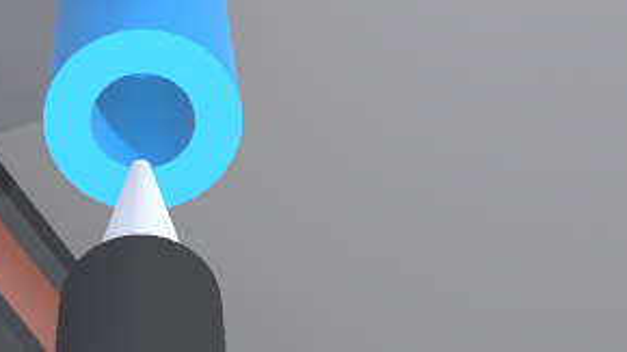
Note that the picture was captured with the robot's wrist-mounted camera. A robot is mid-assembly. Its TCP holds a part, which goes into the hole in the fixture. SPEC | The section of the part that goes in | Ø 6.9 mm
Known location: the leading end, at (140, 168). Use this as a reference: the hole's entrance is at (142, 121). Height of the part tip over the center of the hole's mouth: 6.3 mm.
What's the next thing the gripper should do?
It's lined up and straight, so guide it straight in.
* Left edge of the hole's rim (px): (90, 121)
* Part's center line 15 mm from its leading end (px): (140, 292)
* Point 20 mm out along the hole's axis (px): (143, 275)
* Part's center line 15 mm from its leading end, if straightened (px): (140, 293)
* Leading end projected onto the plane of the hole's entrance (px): (140, 125)
